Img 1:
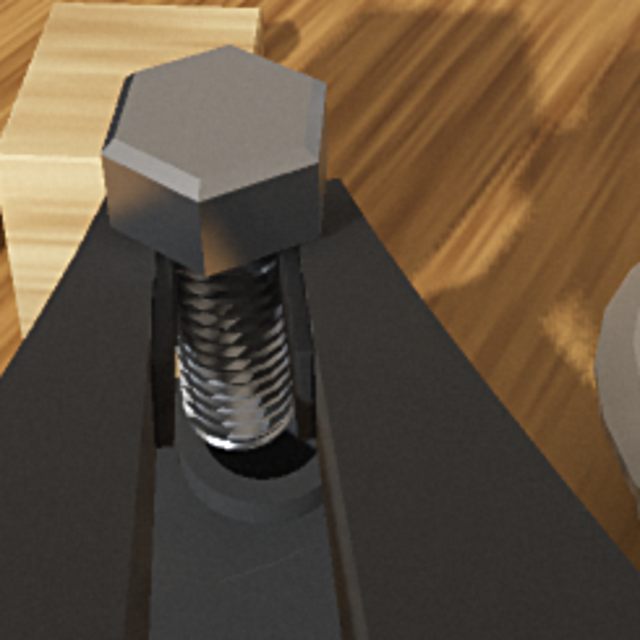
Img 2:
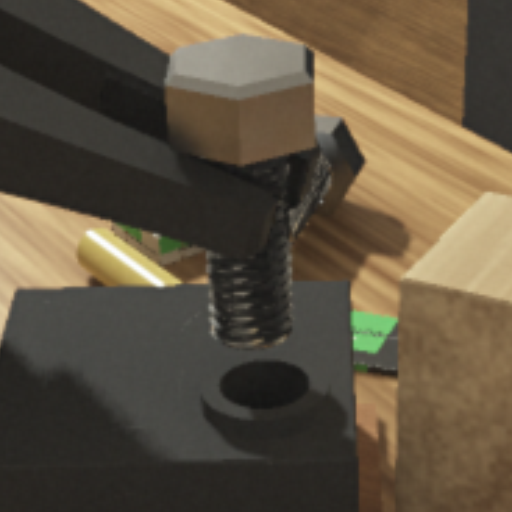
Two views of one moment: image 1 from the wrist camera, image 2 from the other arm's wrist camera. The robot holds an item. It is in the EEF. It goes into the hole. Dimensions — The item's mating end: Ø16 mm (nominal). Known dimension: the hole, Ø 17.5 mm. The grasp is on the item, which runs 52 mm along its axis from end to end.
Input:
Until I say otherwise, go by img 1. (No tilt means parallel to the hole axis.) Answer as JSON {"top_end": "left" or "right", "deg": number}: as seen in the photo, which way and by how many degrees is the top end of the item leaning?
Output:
{"top_end": "left", "deg": 2}
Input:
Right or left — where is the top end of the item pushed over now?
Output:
It is pushed over to the left.
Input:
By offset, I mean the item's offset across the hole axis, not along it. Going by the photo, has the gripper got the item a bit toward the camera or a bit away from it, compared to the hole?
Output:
A bit toward the camera, 4 mm.
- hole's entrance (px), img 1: (263, 426)
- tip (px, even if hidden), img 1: (240, 404)
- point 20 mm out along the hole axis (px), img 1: (260, 328)
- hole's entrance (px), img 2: (264, 383)
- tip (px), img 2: (251, 331)
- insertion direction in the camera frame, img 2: [0.04, 0.76, 0.65]
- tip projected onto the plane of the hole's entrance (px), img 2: (254, 372)
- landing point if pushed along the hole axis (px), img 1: (241, 448)
